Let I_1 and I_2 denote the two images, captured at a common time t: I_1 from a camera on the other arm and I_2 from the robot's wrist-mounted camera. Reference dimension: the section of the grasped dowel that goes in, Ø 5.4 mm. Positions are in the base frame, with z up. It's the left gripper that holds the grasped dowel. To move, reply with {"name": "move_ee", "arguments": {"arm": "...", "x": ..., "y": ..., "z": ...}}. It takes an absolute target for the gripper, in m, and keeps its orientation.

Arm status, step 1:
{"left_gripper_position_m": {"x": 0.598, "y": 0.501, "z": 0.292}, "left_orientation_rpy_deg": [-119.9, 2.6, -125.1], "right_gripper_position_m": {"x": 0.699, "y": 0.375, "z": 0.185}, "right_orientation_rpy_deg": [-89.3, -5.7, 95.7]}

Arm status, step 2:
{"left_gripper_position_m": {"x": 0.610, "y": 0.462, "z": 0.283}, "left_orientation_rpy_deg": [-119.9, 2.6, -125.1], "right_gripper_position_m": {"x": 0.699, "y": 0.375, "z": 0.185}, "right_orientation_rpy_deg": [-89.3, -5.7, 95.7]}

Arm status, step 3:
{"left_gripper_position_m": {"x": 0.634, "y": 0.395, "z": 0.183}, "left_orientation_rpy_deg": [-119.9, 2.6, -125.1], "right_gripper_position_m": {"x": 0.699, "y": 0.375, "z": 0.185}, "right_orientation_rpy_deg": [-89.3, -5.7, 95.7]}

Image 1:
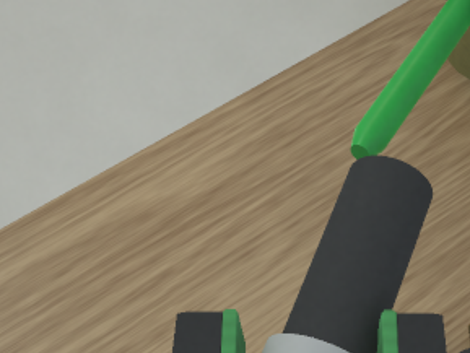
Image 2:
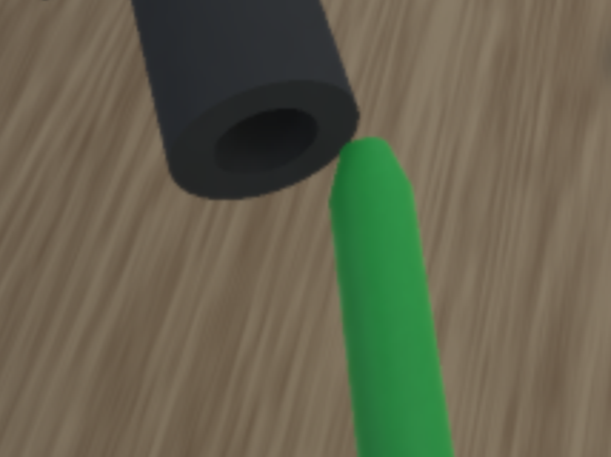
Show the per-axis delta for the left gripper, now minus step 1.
{"x": 0.036, "y": -0.106, "z": -0.109}

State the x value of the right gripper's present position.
0.699

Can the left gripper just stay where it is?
{"name": "move_ee", "arguments": {"arm": "left", "x": 0.634, "y": 0.395, "z": 0.183}}
